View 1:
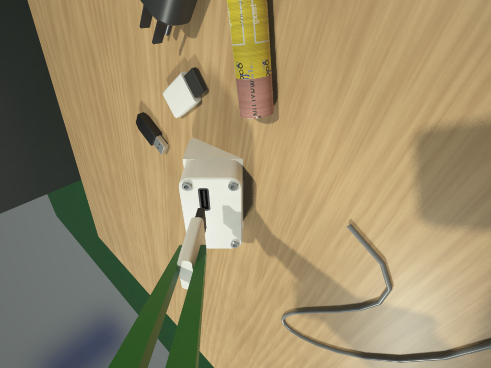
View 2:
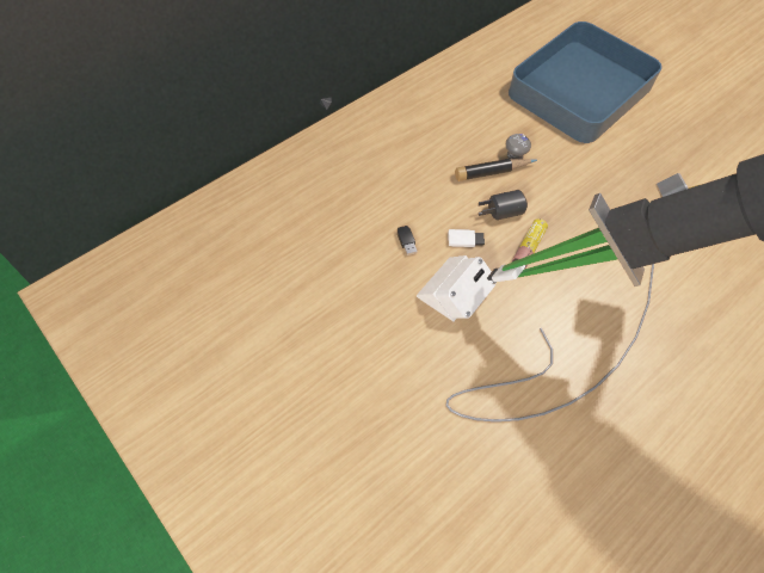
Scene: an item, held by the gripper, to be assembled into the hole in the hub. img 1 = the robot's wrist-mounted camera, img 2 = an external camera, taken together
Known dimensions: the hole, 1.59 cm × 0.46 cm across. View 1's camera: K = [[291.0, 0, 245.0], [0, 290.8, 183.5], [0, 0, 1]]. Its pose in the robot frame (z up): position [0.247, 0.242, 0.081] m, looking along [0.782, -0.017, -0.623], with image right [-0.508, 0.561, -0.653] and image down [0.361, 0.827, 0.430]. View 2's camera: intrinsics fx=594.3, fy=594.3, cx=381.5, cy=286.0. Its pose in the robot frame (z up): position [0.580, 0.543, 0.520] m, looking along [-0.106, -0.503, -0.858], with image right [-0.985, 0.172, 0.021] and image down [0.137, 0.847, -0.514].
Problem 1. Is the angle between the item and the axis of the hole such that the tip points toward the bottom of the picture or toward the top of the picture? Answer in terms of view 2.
Down
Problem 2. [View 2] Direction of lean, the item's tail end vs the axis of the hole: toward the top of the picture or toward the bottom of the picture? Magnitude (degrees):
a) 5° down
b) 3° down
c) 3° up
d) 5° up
c
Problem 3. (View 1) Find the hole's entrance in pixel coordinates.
[204, 199]
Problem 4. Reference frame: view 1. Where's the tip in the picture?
[202, 217]
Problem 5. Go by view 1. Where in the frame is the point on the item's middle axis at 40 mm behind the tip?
[187, 273]
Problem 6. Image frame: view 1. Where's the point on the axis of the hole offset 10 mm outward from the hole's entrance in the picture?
[202, 209]
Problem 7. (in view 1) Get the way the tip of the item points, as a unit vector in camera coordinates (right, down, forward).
[0.06, -0.57, 0.82]
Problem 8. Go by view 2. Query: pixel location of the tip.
[491, 274]
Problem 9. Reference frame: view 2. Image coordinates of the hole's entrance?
[478, 275]
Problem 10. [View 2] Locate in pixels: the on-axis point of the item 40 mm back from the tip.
[517, 270]
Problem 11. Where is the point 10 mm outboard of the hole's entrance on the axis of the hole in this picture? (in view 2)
[485, 274]
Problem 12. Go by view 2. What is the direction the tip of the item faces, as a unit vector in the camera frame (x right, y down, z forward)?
[-0.50, 0.08, 0.86]
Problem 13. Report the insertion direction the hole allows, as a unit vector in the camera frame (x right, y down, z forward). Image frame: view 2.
[-0.53, 0.04, 0.85]
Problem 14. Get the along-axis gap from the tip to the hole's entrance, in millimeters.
18 mm
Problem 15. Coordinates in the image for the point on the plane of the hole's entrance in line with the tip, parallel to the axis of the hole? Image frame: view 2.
[479, 275]
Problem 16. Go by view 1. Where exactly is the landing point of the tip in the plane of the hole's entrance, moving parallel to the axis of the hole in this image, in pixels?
[205, 199]
